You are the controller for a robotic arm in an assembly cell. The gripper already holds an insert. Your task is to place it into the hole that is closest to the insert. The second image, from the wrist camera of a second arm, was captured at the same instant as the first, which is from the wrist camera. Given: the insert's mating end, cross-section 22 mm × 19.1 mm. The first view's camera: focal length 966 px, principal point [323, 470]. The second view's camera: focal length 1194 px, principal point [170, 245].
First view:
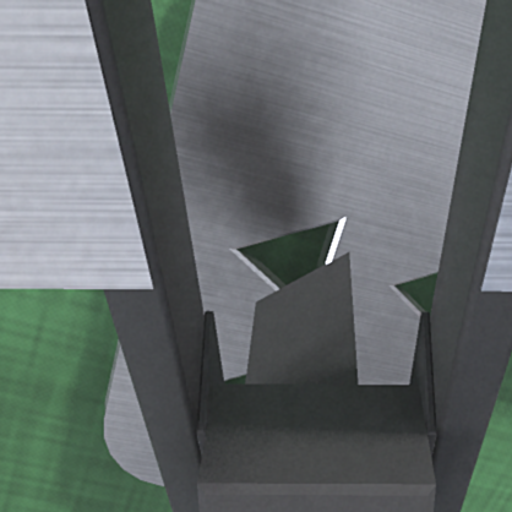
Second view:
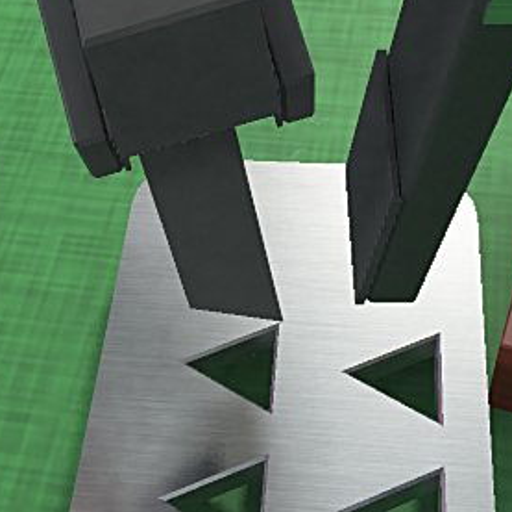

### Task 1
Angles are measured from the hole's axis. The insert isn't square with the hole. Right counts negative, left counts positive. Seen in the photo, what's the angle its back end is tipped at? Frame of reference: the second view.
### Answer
9°

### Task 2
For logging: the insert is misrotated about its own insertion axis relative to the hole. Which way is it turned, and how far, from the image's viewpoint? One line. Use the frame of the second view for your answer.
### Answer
counterclockwise 17 degrees

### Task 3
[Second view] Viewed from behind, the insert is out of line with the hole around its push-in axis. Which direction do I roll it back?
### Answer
Clockwise

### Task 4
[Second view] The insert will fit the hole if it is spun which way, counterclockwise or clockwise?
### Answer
clockwise

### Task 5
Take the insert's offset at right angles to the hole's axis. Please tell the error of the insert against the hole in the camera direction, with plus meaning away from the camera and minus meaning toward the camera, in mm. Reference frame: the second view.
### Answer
+2 mm

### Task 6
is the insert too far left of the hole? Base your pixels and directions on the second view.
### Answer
no

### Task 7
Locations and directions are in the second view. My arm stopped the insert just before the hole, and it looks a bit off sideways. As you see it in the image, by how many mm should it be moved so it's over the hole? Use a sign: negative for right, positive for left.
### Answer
+1 mm

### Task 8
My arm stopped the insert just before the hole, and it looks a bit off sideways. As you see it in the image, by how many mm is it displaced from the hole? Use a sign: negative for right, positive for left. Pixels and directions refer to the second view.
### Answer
-1 mm
